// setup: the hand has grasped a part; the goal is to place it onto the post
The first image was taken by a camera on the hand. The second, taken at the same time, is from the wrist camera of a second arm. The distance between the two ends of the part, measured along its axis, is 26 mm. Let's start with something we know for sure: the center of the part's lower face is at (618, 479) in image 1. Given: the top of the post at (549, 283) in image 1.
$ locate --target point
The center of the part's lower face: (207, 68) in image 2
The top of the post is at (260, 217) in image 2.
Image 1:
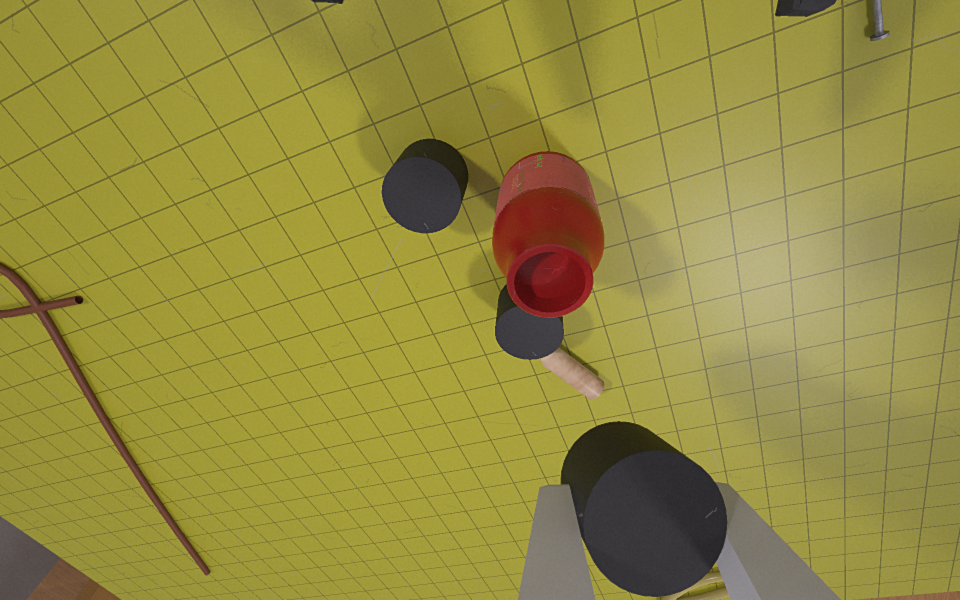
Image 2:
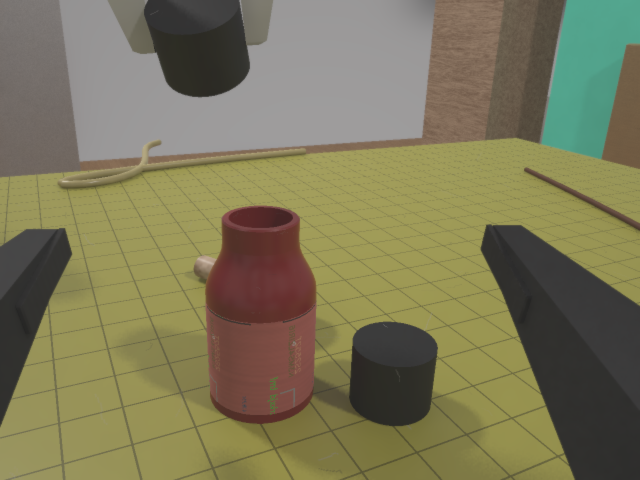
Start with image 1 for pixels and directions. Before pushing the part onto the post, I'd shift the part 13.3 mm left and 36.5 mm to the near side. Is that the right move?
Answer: No. Swing the part's back end 13 degrees left and 32 degrees to the far side, pivoting on its leading end. Then make that move, and slide it straight on.
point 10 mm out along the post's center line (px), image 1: (550, 300)
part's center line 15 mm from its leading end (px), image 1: (637, 502)
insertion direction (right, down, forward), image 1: [0.09, -0.54, 0.83]
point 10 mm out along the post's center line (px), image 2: (260, 190)
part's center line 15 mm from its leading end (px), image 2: (198, 34)
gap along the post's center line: 48.0 mm
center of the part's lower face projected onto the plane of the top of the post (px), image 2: (212, 190)
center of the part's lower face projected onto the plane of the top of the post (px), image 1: (599, 364)
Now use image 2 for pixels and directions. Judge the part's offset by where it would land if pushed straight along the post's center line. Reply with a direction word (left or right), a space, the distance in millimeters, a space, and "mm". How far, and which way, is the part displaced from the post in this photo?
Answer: left 18.2 mm
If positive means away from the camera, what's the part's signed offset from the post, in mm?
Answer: +34.4 mm
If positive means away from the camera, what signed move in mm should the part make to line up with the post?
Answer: -34.4 mm
